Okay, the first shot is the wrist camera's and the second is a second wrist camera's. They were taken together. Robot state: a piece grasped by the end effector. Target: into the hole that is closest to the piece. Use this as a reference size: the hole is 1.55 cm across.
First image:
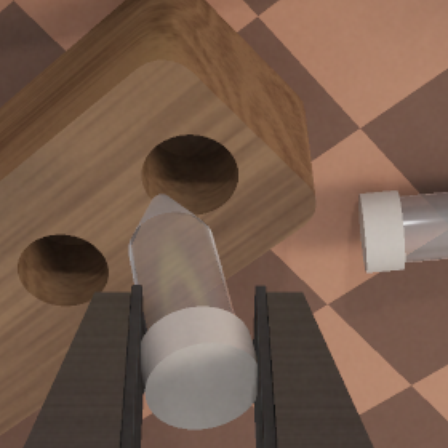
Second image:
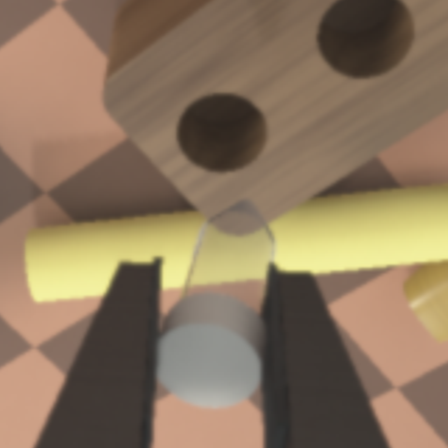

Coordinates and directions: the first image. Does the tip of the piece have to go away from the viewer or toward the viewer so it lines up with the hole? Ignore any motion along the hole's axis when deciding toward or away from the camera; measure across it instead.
away
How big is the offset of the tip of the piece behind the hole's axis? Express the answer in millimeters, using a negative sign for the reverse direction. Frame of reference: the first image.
-4.8
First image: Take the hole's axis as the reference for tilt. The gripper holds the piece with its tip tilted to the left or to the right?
The tip is tilted to the left.
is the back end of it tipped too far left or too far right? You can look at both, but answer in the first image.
right
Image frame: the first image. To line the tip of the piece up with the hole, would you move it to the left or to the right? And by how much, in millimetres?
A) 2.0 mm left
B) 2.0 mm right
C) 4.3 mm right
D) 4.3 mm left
C
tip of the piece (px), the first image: (161, 202)
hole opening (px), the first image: (190, 176)
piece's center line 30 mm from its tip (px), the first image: (191, 335)
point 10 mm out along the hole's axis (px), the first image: (189, 212)
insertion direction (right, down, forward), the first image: [0.02, -0.63, 0.78]
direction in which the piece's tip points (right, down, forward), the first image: [-0.13, -0.62, 0.77]
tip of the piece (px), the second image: (246, 206)
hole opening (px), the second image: (222, 133)
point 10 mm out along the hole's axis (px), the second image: (222, 164)
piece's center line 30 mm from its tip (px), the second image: (217, 321)
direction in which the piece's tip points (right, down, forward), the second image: [0.18, -0.57, 0.80]
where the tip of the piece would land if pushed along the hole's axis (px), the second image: (244, 160)
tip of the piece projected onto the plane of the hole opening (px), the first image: (163, 149)
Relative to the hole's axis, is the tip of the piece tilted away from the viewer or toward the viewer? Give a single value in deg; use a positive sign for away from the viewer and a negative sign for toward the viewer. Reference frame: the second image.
+1
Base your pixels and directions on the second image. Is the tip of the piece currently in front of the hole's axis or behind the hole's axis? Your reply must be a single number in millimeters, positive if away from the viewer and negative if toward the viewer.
+5.3
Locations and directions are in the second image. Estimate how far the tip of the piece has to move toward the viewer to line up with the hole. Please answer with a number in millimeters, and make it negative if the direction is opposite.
+5.3
